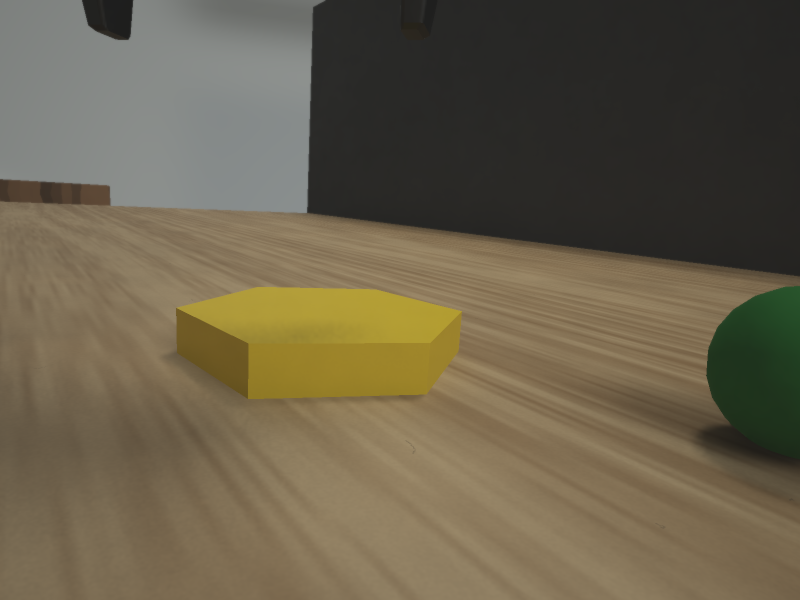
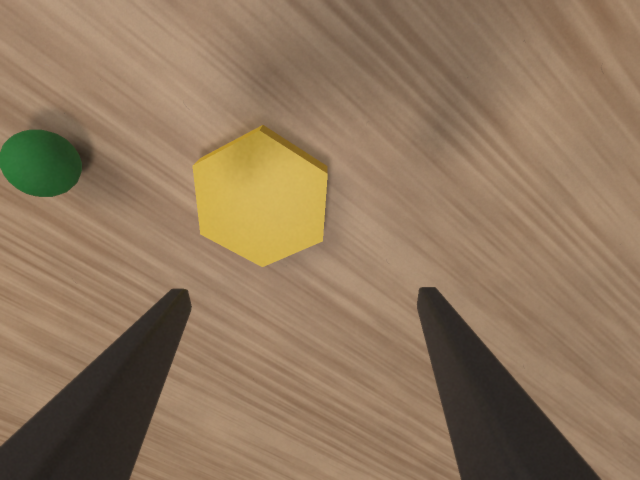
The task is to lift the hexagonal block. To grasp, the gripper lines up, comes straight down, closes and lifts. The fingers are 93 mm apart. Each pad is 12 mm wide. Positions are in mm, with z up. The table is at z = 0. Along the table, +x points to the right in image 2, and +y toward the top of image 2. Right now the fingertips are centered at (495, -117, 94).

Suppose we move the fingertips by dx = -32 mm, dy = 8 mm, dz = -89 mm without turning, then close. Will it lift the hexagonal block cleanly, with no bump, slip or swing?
Yes

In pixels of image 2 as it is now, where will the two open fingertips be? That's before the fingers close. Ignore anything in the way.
(181, 196) and (334, 194)
